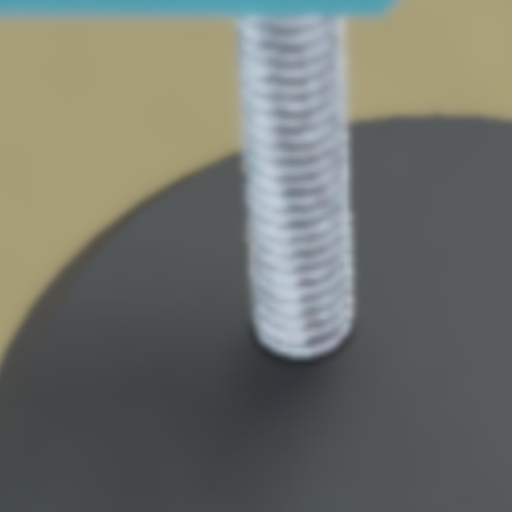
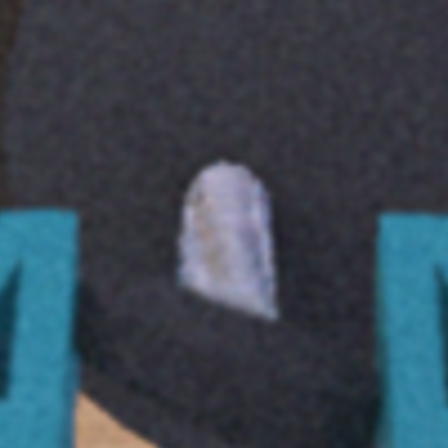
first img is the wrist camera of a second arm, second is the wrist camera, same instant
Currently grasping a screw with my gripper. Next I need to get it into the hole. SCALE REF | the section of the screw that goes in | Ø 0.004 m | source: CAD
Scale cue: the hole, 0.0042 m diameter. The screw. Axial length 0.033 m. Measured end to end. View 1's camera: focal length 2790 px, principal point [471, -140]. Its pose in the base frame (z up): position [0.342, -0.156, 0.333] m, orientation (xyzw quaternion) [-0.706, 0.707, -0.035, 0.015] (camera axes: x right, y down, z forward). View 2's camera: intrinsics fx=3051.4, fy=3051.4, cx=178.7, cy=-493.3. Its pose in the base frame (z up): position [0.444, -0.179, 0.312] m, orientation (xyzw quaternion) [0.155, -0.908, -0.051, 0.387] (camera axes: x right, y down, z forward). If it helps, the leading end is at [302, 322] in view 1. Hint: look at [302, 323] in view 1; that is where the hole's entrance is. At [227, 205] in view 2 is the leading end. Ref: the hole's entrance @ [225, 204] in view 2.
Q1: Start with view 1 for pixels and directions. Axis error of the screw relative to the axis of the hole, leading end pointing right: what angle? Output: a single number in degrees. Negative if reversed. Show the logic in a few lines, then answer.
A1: Leading end at [302, 322]
10 mm back along its center line: [295, 142]
If it were straight, that would be at [295, 142]
The difference has a component of 0.0 px left
At about 26.56 px/mm, that's 0.0 / 26.56 = 0.0 mm
Its back end leans asin(0.0 / 10) = 0° that way
Answer: 0
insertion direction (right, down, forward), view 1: [-0.01, 0.78, 0.62]
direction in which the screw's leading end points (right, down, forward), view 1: [-0.01, 0.78, 0.62]
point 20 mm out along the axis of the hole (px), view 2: [224, 305]
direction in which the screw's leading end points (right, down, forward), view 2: [0.02, 0.02, 1.00]
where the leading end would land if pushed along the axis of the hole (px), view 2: [227, 204]
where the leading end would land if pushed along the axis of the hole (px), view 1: [303, 324]
